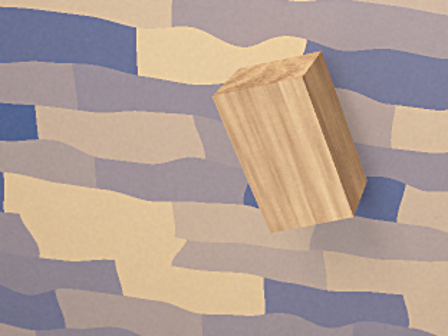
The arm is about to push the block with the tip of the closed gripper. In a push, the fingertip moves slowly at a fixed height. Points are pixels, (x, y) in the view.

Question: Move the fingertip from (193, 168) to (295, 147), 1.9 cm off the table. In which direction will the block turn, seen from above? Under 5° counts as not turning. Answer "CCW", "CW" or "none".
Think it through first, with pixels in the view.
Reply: In the view, it goes mostly right.
The center of mass is at (295, 142). Projected to the push's height, it's at (291, 148).
The push's line passes through the center of mass.
Pushing right, through the center of mass, slides it with almost no turn.
Answer: none
